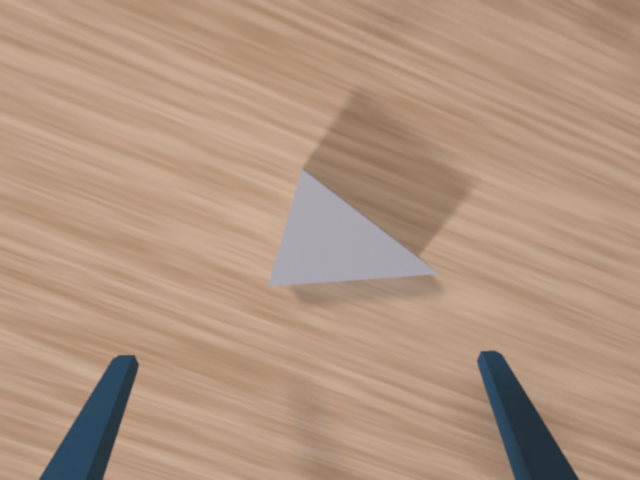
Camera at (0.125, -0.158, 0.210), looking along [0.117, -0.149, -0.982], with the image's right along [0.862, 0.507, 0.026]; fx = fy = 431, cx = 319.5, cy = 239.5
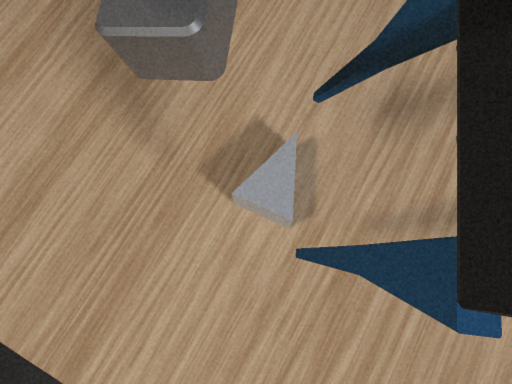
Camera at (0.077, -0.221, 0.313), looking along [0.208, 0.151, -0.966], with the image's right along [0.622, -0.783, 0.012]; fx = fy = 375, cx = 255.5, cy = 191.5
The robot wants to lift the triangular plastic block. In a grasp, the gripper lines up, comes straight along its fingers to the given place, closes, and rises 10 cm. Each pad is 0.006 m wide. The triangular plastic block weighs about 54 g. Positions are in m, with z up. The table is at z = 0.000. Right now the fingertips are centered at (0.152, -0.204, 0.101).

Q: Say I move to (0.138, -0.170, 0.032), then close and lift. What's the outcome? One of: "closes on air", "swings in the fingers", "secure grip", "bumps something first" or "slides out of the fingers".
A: slides out of the fingers

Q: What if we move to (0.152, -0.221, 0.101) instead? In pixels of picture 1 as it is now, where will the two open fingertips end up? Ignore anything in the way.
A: (109, 410) and (444, 405)

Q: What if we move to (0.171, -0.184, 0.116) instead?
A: (224, 355) and (613, 351)

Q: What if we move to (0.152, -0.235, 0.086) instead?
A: (111, 418) and (405, 413)

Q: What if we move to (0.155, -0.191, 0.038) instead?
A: (218, 267) and (443, 265)
